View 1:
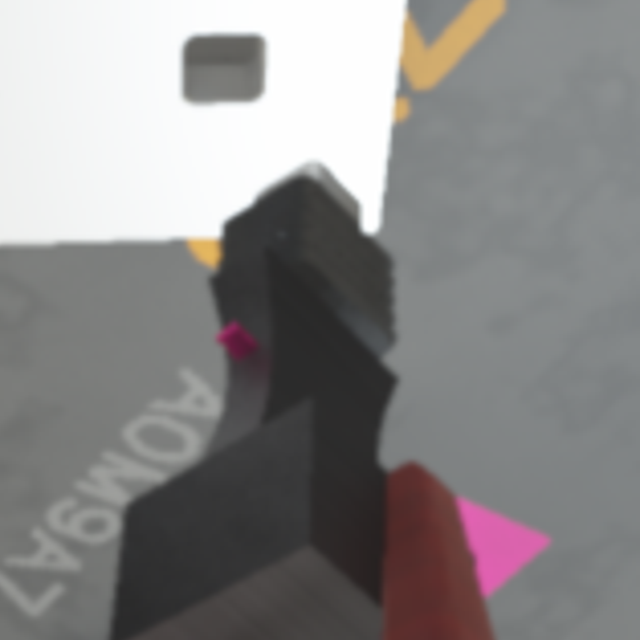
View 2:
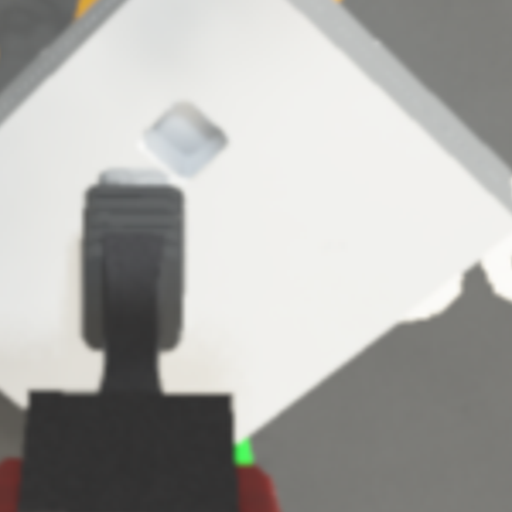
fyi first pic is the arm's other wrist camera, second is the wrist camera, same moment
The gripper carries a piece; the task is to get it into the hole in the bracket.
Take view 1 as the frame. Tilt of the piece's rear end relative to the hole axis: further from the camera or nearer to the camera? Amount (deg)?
4° nearer
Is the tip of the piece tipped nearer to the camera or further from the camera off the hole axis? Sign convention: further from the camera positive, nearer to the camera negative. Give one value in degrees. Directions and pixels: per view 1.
4
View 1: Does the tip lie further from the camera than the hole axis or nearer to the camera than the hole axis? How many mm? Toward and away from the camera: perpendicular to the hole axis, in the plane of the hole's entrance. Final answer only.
1.1 mm further
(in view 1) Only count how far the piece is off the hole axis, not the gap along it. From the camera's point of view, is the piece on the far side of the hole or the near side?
The far side
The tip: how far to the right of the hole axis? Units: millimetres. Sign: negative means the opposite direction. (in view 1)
5.2
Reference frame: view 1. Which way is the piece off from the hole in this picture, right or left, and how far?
Right, 5.2 mm
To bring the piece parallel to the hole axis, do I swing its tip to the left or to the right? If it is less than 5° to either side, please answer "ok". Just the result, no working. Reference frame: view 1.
left
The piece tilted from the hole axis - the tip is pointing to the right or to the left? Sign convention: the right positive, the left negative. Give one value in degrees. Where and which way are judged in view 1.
8
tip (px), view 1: (308,196)
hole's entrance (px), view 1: (224,69)
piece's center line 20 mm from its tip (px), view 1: (305,348)
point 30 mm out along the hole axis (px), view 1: (262,282)
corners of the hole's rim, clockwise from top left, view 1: (183,34), (269,32), (264,103), (181,105)
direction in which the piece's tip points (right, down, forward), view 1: [0.02, -0.65, 0.76]
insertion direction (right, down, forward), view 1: [-0.13, -0.68, 0.72]
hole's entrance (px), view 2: (184,141)
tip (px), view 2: (134,194)
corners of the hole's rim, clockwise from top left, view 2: (135,141), (183,97), (233,142), (184,185)
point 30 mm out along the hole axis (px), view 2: (163,280)
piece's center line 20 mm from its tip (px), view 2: (132,321)
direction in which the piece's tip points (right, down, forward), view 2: [0.02, -0.65, 0.76]
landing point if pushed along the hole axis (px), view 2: (150,112)
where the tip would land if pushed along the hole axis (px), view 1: (280,67)
